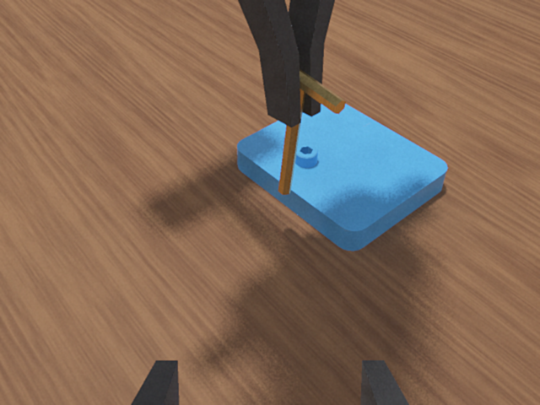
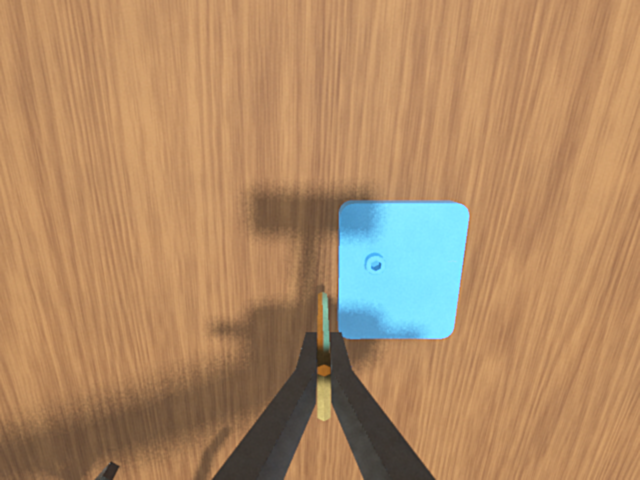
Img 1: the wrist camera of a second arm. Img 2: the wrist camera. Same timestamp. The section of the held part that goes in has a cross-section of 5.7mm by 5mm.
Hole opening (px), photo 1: (306, 150)
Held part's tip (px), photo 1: (284, 191)
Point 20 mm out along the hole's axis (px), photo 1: (308, 114)
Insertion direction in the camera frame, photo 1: [0.00, 0.73, 0.68]
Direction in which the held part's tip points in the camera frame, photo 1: [-0.07, 0.68, 0.73]
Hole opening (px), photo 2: (376, 265)
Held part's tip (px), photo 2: (322, 296)
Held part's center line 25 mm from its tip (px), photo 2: (323, 323)
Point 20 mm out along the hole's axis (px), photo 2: (383, 280)
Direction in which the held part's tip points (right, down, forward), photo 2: [-0.01, -0.38, 0.92]
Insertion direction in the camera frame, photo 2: [-0.01, -0.29, 0.96]
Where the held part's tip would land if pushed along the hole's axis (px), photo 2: (322, 293)
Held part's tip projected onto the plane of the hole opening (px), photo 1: (284, 195)
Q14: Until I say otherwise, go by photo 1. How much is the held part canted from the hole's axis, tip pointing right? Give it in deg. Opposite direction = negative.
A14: -4
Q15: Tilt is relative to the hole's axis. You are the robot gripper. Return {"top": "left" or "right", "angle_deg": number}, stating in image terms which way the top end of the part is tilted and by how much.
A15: {"top": "right", "angle_deg": 4}
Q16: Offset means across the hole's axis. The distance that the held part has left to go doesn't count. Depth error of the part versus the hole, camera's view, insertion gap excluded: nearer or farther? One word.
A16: nearer
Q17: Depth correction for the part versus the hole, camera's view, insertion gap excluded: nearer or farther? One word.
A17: farther
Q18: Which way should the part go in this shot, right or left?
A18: It should go right.
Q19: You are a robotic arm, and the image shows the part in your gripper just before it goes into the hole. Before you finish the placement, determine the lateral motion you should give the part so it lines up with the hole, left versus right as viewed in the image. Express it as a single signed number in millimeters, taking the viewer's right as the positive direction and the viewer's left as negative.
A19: +8.8 mm
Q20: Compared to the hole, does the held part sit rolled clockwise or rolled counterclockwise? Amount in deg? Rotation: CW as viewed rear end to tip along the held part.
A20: 0°
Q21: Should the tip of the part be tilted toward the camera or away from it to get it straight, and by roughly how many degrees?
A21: Toward the camera, 4°
